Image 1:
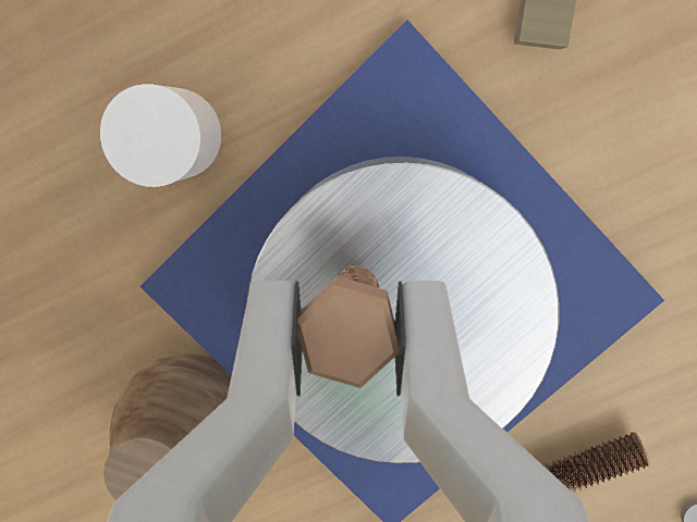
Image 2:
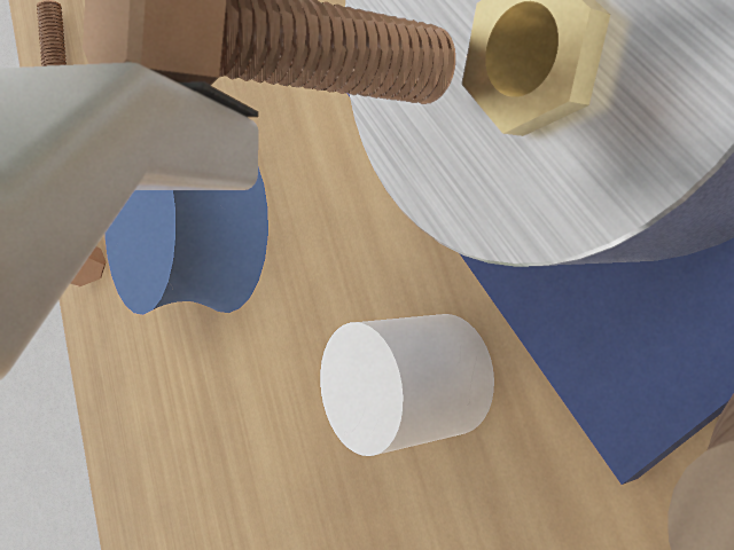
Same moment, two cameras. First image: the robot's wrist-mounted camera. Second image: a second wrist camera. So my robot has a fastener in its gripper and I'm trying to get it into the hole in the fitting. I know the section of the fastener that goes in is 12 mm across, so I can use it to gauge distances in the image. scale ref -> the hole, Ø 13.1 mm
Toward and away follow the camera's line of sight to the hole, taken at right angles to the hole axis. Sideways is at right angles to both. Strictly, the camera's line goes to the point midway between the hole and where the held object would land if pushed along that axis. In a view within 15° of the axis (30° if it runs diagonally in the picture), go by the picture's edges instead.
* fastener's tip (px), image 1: (356, 287)
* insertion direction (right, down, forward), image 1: [0.04, -0.20, 0.98]
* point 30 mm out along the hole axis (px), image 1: (352, 378)
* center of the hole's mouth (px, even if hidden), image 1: (356, 338)
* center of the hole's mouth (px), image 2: (520, 49)
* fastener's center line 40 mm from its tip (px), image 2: (186, 24)
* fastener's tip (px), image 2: (431, 65)
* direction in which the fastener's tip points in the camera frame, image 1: [0.05, -0.16, 0.99]
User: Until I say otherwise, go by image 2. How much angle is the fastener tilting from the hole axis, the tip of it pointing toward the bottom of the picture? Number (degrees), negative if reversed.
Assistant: -1
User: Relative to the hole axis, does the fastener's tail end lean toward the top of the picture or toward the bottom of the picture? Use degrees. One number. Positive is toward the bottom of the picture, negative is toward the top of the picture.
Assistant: 1
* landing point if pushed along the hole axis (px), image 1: (357, 284)
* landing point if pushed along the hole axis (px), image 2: (444, 68)
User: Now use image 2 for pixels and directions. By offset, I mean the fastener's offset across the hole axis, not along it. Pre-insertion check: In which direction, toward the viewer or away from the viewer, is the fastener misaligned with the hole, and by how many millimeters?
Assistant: Away from the viewer, 14.3 mm
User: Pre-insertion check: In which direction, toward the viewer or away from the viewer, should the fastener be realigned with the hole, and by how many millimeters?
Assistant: Toward the viewer, 14.3 mm
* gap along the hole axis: 2.8 mm
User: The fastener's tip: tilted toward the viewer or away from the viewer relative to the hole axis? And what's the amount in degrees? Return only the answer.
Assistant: toward, 2 deg
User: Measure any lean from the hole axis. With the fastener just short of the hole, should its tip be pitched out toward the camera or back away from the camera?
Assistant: Back away from the camera
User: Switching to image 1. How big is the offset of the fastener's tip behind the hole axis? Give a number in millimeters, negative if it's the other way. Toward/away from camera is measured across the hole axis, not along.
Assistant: -15.0
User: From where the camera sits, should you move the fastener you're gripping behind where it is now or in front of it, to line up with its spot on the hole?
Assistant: Behind
